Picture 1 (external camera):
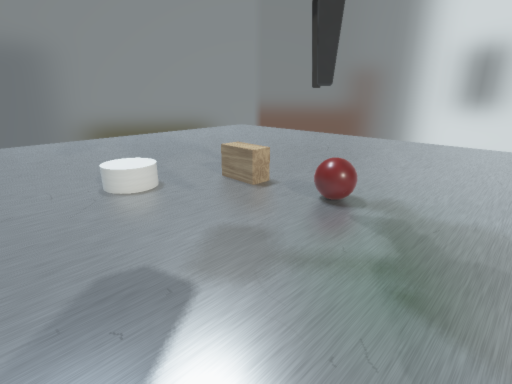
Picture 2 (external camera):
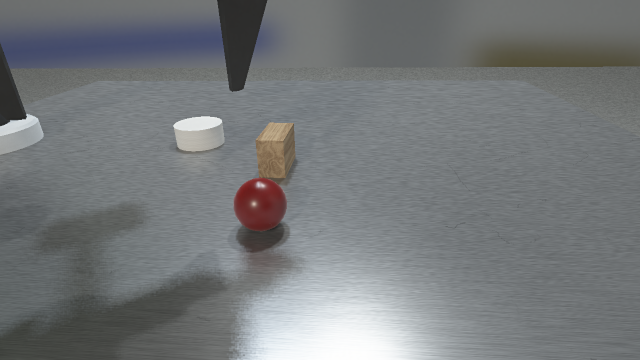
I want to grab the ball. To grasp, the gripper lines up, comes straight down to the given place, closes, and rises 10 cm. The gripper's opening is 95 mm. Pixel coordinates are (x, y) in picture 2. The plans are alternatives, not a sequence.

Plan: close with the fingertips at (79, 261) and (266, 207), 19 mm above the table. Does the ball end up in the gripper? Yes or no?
No

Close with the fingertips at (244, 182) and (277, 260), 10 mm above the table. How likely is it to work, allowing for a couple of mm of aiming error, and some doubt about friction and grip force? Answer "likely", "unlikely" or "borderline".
likely

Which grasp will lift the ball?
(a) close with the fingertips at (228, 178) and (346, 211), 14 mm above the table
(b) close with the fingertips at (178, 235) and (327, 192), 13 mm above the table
(b)
